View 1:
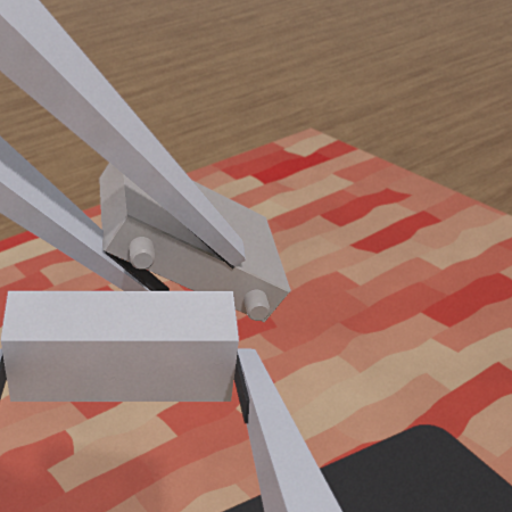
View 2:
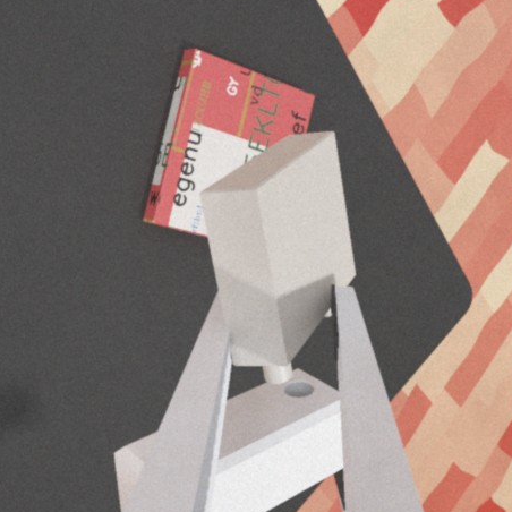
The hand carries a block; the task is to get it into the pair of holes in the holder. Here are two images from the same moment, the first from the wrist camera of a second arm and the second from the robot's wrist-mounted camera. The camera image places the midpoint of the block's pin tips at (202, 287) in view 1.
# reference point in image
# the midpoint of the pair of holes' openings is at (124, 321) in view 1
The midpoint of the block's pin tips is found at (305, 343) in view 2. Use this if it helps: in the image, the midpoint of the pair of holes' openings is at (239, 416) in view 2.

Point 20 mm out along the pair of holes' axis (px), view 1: (124, 261)
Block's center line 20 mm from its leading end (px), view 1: (193, 240)
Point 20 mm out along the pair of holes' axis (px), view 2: (234, 330)
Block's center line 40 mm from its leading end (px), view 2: (274, 164)
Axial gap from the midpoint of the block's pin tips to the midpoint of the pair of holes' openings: 11 mm
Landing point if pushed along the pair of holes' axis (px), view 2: (306, 385)
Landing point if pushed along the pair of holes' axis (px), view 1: (205, 320)
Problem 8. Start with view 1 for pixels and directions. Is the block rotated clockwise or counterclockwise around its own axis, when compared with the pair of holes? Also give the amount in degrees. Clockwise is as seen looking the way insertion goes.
Counterclockwise, 31°
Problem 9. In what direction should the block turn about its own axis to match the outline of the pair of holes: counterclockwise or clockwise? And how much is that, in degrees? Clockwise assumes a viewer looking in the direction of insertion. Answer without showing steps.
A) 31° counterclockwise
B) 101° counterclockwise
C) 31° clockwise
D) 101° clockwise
C
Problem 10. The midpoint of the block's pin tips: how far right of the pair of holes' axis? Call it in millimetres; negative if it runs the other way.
18
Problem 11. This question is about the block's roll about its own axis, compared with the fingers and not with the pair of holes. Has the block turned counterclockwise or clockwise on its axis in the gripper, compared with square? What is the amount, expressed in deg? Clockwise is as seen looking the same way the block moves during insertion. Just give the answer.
Clockwise, 19°
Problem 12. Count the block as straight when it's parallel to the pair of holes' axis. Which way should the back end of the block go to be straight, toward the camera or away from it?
Toward the camera, by 8°.
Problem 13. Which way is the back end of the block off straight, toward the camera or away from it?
Away from the camera, by 8°.
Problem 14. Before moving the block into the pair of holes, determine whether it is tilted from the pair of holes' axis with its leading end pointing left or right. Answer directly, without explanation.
Right
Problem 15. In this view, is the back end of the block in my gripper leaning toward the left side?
Yes
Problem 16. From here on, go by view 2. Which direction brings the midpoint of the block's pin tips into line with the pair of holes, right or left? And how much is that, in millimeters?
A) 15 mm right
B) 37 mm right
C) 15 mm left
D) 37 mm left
C
